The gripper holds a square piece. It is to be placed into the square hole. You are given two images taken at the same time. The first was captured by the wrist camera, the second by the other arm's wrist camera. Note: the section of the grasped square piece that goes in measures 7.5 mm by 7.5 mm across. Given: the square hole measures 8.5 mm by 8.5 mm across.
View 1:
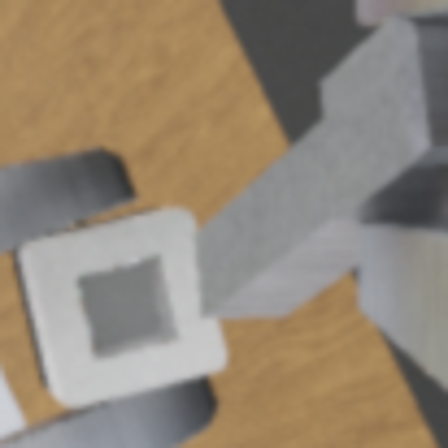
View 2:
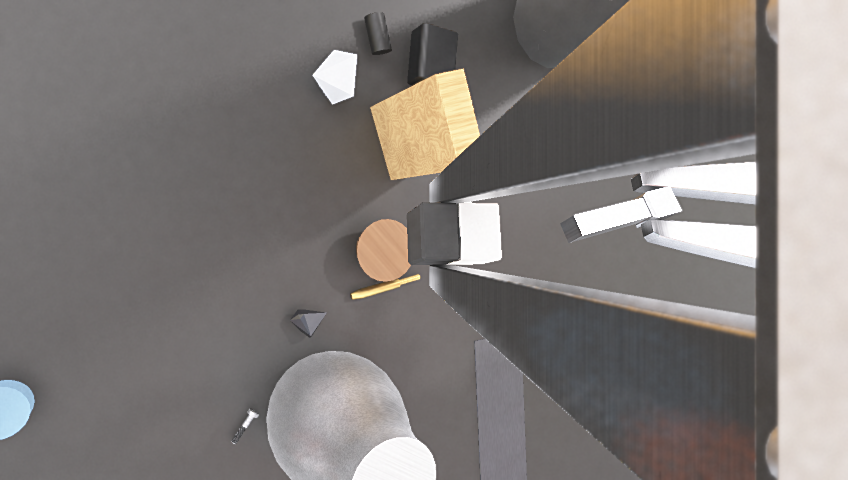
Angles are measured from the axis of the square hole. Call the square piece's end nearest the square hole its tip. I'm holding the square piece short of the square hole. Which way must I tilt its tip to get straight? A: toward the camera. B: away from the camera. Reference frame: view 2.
B
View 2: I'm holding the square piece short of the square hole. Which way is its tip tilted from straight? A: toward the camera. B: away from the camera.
A
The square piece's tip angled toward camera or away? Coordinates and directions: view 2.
toward
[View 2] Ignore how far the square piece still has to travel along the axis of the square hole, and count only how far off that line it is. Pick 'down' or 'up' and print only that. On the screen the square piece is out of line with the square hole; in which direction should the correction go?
down
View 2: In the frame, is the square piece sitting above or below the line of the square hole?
Above
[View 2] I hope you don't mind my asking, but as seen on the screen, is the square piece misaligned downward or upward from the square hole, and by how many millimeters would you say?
Upward, 1.9 mm
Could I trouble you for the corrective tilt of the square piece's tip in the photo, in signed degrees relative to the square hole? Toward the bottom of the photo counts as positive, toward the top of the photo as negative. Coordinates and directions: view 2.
-11°
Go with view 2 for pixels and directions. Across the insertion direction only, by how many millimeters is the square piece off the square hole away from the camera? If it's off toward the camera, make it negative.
+6.4 mm
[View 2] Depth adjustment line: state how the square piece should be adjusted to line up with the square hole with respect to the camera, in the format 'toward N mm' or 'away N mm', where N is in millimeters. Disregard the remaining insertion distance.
toward 6.4 mm
